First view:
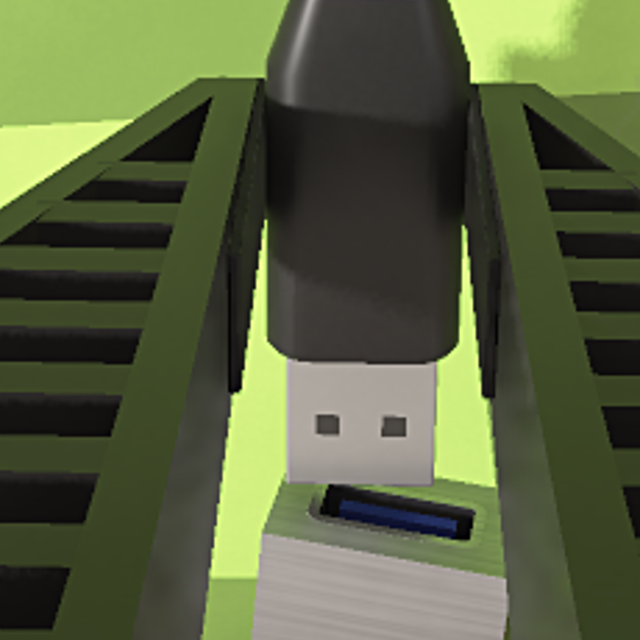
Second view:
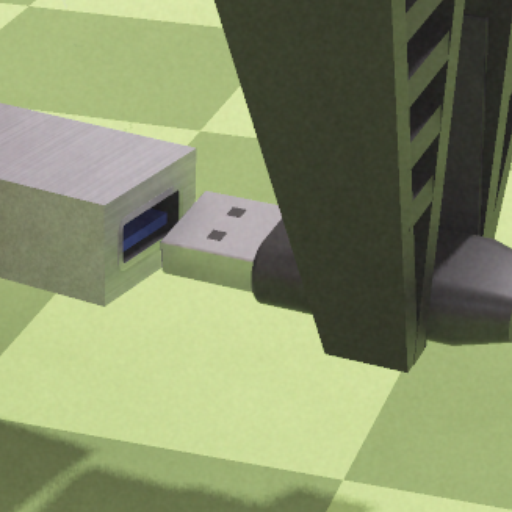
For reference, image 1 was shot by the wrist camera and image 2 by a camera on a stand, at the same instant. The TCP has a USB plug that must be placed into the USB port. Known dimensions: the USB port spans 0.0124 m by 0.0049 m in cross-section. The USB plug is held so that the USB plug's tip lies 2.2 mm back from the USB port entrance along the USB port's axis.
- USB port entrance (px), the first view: (397, 512)
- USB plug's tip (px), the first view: (359, 472)
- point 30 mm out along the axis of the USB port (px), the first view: (439, 176)
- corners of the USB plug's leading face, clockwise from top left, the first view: (287, 455), (432, 459), (434, 488), (285, 485)
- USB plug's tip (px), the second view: (183, 231)
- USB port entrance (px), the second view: (151, 226)
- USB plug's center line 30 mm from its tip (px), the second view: (425, 282)
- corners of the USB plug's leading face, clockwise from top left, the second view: (204, 189), (206, 222), (161, 273), (159, 240)
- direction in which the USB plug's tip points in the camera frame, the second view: [-0.87, -0.25, 0.42]
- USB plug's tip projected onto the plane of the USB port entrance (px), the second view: (167, 227)
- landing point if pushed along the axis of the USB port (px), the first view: (357, 494)
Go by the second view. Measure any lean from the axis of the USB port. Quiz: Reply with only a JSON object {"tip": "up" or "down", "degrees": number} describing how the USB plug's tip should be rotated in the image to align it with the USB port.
{"tip": "up", "degrees": 2}
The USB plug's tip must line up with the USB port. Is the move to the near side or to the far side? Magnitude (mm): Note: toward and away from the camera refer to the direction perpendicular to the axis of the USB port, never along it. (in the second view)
near side, 3.9 mm
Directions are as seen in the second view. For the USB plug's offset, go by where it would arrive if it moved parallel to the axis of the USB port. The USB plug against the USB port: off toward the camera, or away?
away
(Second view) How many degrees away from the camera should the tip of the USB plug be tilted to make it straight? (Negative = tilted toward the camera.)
4°
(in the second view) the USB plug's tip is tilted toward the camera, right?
yes
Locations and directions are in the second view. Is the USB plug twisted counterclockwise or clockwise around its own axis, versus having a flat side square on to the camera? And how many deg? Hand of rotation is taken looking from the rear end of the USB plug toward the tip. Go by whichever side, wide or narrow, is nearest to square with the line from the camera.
counterclockwise, 35°
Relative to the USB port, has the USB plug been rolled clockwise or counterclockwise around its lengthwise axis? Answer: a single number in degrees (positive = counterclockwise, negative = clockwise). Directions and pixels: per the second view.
9
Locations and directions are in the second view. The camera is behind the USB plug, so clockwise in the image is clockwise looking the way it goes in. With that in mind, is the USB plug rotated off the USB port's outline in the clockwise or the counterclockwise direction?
It's rotated off in the counterclockwise direction.
